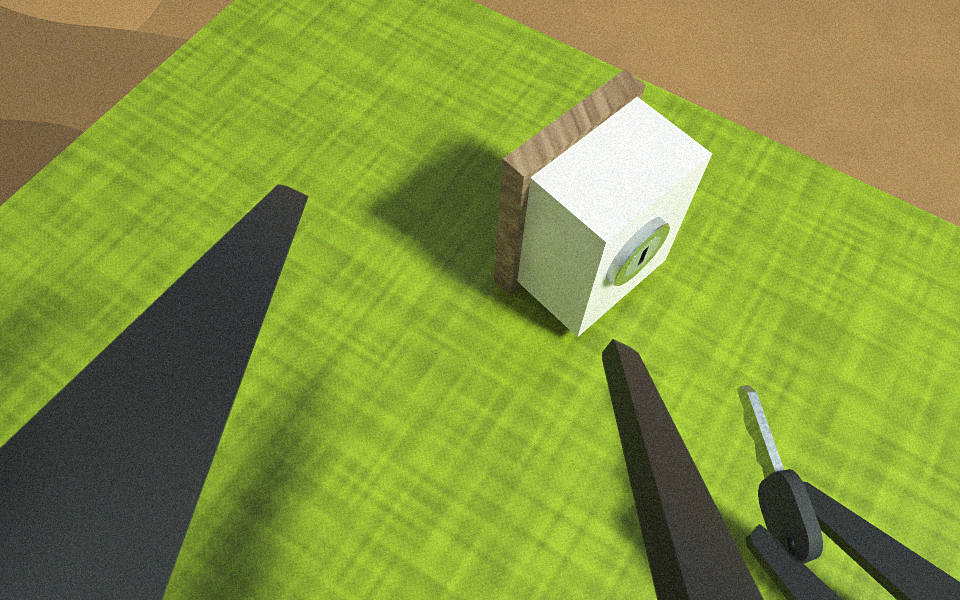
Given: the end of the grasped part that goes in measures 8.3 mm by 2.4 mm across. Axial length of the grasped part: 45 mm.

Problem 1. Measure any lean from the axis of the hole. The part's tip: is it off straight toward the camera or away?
Away, by 17°.
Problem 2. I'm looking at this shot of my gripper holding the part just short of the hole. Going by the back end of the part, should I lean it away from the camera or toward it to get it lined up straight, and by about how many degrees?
Away from the camera, 17°
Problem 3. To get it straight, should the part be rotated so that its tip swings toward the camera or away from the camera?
Toward the camera
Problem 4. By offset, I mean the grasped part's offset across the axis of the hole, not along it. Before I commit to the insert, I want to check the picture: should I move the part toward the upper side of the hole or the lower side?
Move it toward the upper side in the picture.
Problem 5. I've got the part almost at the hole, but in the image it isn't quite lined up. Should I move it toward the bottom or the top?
top
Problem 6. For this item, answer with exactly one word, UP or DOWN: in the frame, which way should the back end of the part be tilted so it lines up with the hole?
UP
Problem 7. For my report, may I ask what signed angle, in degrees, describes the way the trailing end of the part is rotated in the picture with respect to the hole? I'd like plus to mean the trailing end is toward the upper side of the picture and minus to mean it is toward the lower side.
-28°
